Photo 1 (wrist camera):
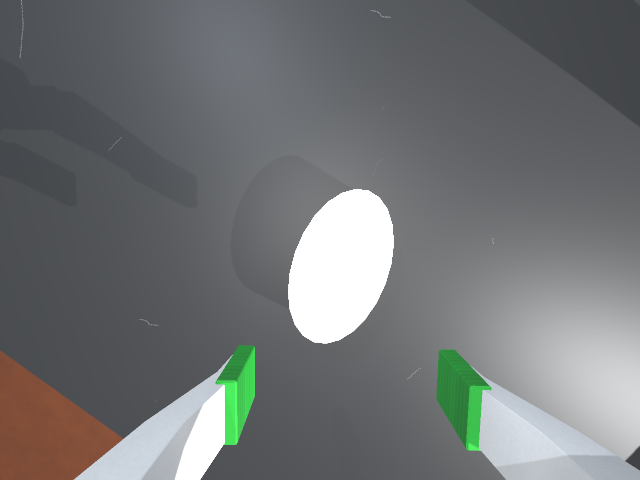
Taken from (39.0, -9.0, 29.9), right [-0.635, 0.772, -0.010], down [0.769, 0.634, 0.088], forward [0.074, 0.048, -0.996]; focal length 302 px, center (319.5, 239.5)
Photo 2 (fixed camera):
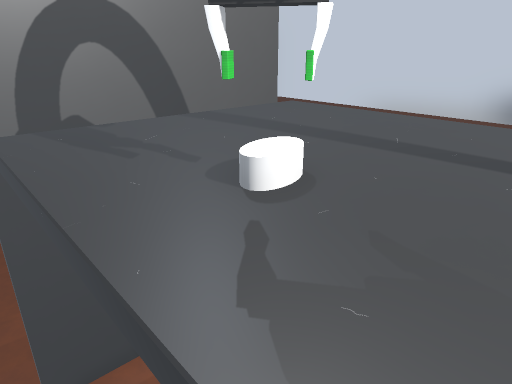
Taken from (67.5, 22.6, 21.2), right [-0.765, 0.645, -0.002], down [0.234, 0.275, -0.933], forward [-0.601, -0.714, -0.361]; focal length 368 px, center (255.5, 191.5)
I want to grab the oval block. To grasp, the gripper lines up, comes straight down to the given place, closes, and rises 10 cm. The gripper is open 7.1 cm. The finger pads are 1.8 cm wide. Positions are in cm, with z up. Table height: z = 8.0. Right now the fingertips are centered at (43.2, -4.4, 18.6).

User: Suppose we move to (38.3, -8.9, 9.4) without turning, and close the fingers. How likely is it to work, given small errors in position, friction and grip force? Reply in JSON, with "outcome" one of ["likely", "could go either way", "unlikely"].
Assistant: {"outcome": "could go either way"}
